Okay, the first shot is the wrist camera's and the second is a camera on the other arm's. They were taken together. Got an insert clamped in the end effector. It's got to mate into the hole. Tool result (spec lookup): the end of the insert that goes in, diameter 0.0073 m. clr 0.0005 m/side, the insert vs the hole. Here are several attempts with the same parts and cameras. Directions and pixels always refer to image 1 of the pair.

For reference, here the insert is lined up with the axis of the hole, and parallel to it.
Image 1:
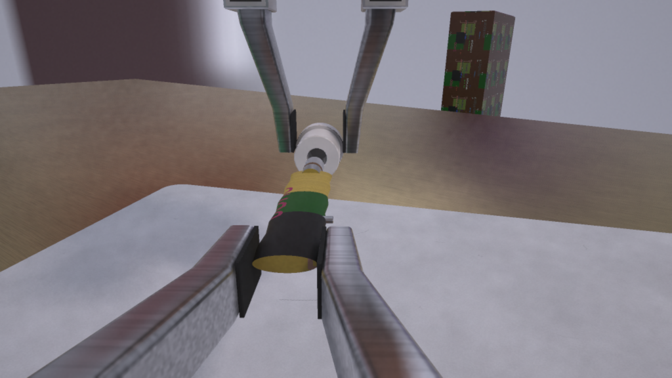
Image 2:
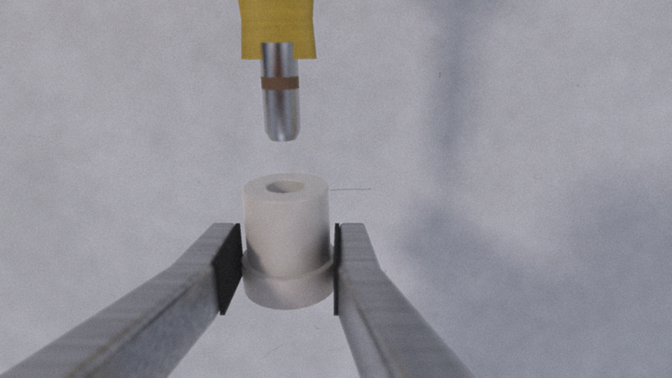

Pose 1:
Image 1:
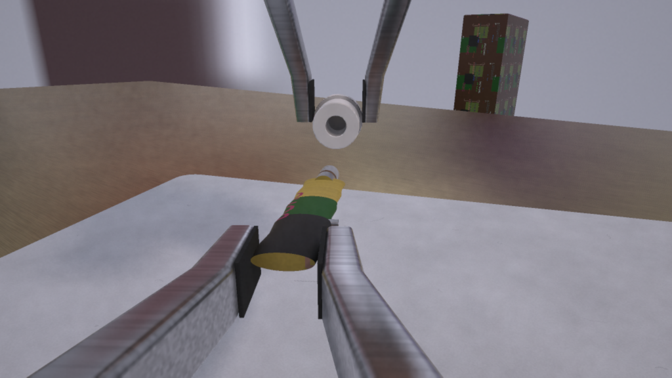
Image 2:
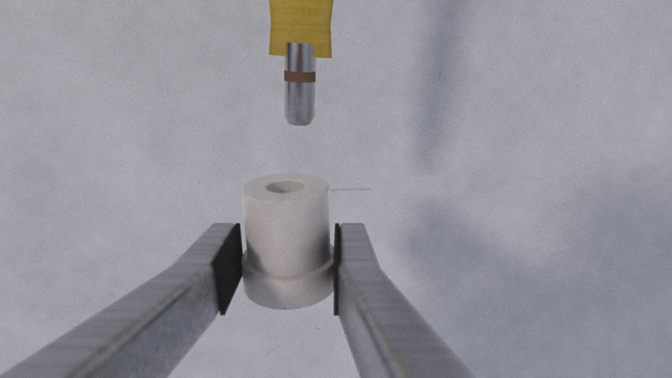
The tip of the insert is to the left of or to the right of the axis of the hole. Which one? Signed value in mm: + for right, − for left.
-1.6

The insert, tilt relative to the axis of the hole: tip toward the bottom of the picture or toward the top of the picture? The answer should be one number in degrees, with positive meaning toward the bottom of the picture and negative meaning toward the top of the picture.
2
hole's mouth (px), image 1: (335,126)
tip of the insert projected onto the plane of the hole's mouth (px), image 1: (331,166)
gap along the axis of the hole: 10.3 mm

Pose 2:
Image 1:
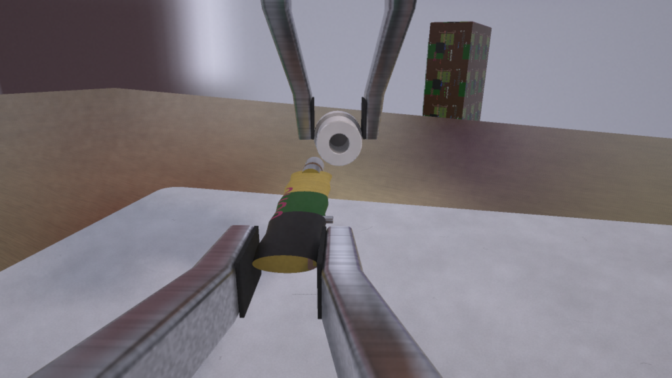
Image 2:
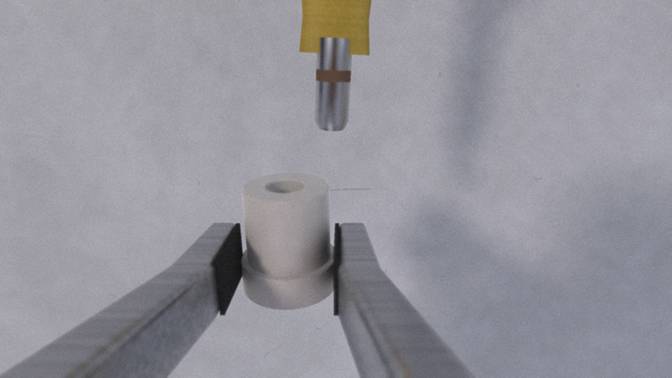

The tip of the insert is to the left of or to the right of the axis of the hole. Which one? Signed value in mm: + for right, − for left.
-9.8

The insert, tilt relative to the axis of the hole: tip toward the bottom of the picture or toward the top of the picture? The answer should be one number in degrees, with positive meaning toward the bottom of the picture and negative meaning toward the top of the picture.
-1
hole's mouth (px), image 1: (339,143)
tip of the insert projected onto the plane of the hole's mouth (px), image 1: (315,158)
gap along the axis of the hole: 11.1 mm
